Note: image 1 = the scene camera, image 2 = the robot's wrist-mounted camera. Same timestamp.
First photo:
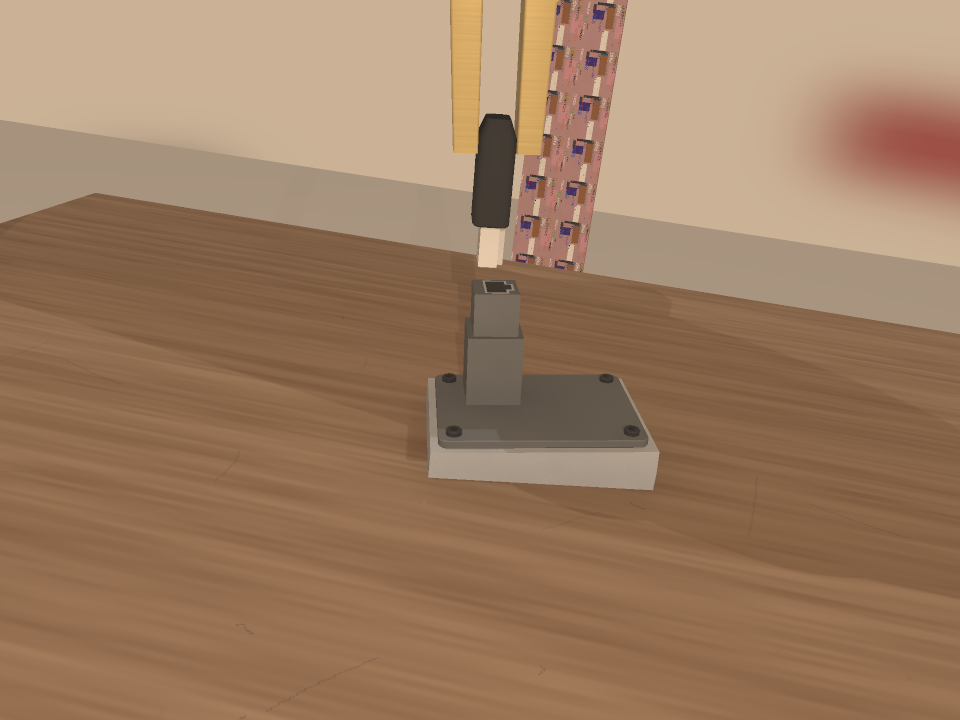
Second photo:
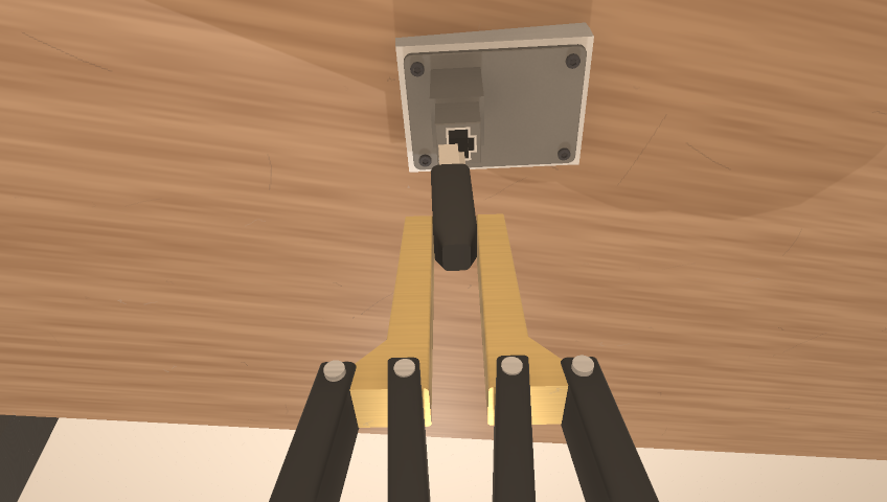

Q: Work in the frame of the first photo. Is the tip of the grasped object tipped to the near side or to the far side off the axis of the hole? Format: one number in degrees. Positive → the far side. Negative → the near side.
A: +2
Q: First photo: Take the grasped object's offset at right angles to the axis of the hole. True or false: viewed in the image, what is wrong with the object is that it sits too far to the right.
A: False
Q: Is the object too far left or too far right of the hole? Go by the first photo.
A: left
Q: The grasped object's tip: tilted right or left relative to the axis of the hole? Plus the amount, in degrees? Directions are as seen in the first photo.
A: 2° left
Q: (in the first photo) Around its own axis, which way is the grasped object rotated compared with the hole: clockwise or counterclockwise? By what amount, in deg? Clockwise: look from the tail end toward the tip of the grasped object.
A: 1° clockwise
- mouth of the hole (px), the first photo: [495, 286]
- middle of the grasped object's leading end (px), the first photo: [486, 262]
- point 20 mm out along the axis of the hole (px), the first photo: [498, 233]
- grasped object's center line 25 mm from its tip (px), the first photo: [492, 193]
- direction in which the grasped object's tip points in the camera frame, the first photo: [-0.08, 0.90, 0.43]
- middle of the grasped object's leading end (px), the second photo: [448, 158]
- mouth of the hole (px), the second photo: [458, 144]
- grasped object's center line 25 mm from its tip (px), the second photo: [452, 202]
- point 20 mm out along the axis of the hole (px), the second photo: [459, 175]
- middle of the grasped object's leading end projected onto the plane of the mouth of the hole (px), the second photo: [448, 144]
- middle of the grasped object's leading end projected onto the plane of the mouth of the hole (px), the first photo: [485, 286]
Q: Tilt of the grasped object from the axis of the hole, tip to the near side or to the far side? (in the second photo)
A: near side
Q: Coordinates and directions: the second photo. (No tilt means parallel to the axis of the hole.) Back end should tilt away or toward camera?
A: toward
